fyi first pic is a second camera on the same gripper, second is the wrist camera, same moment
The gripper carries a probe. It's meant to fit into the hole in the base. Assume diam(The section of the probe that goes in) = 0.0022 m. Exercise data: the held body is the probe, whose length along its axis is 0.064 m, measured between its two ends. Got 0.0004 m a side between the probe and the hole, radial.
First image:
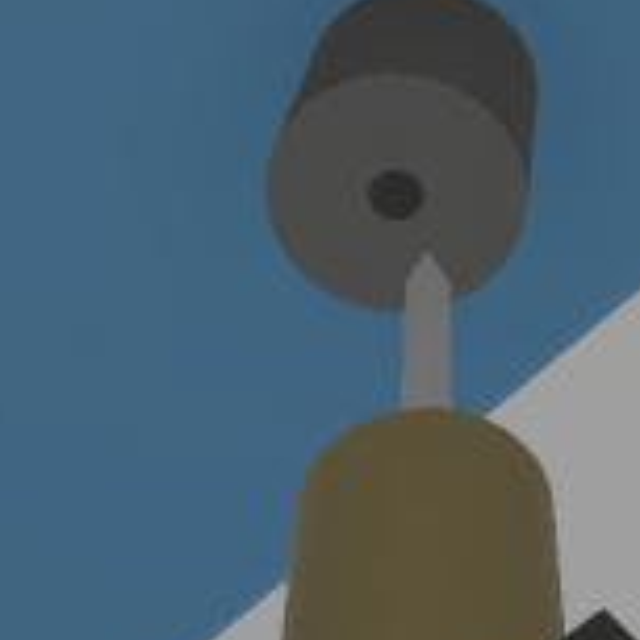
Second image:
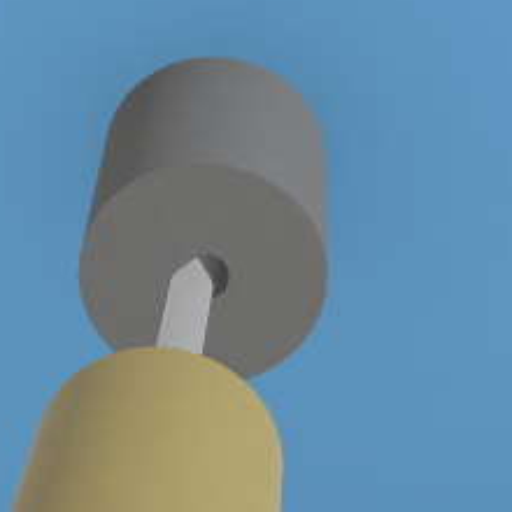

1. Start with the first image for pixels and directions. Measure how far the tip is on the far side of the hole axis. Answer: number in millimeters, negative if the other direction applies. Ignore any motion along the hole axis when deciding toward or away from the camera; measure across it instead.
1.4
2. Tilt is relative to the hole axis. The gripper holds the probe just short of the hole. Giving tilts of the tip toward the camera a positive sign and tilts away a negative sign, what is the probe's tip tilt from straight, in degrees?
+2°
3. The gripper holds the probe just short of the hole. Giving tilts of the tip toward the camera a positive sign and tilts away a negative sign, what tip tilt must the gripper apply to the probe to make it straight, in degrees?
-2°
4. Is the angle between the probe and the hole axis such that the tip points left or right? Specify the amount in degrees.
left, 5°
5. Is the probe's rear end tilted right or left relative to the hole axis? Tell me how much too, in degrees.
right, 5°
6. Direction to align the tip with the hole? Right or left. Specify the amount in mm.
left, 2.3 mm
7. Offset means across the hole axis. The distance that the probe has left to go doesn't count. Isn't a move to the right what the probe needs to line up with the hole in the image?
No
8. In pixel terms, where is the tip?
(427, 255)
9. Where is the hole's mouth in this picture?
(396, 195)
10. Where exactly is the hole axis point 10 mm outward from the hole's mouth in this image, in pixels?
(374, 282)
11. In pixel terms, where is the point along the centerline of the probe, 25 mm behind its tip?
(424, 571)
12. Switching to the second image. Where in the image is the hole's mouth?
(203, 276)
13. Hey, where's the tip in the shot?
(196, 261)
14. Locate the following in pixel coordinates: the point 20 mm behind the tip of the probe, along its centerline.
(160, 445)
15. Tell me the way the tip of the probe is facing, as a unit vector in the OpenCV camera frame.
[0.02, -0.20, 0.98]
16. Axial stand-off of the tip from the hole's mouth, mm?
3.2 mm
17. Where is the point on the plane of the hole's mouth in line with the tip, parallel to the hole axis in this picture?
(199, 232)
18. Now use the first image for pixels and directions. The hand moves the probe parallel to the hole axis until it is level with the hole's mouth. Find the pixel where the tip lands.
(433, 228)
